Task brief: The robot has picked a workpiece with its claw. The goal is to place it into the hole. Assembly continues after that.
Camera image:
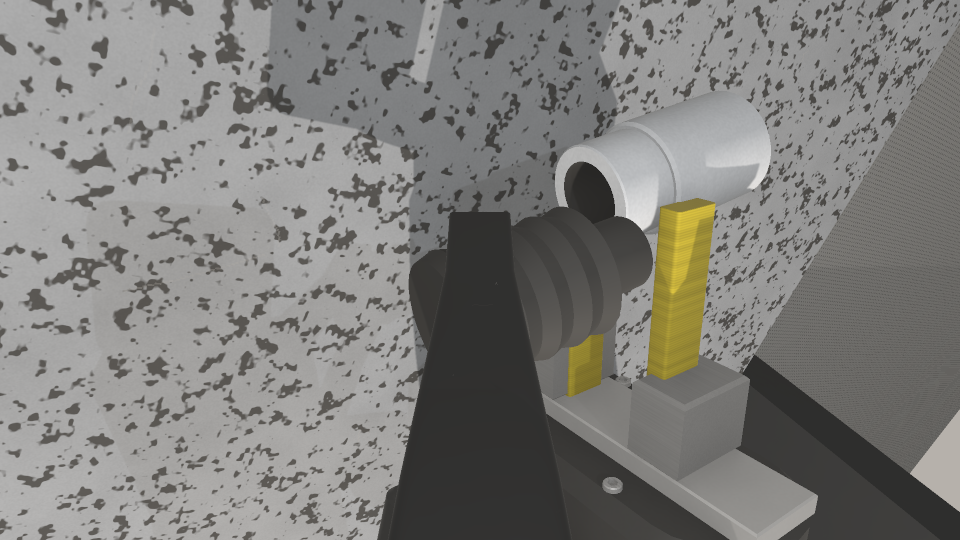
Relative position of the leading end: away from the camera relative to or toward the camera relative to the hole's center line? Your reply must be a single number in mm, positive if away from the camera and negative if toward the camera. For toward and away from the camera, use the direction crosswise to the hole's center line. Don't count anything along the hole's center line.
-15
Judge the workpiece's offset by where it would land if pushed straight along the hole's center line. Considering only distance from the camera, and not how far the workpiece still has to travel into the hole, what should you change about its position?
Move it farther from the camera
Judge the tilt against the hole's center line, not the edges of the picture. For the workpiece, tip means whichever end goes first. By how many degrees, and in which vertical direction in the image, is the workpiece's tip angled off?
2° down
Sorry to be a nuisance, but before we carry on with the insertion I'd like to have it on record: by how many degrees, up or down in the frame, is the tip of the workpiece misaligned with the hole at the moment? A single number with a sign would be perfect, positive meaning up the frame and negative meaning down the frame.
-2°
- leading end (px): (627, 250)
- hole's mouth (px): (588, 198)
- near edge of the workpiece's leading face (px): (649, 243)
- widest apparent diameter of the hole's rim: 76 px
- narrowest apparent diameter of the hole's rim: 46 px
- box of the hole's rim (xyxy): [564, 161, 615, 233]
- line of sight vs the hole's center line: 53 degrees
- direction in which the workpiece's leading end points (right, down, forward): [0.85, -0.32, 0.42]
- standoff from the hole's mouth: 8 mm
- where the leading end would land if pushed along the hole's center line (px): (653, 238)
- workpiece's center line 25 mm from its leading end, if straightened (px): (534, 293)
